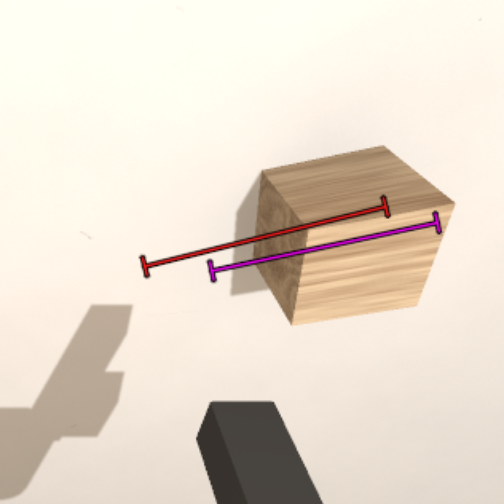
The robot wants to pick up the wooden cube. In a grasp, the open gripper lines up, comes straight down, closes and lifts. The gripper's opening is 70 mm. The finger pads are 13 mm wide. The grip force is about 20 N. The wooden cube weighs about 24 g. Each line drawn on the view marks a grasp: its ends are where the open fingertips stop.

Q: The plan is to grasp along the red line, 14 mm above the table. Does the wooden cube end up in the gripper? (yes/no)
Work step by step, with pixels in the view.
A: Open fingertips: (144, 266) and (385, 206)
Way in: a finger hits the wooden cube at (434, 225).
Answer: no
